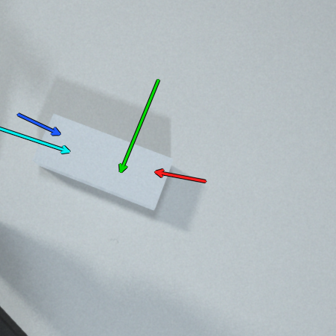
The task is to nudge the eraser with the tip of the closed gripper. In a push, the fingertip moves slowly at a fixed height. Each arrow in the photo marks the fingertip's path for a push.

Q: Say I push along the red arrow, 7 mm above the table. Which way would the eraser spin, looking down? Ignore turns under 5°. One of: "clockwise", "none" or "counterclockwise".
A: none

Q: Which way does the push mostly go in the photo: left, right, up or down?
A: left

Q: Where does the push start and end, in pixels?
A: From [205, 181] to [156, 172]
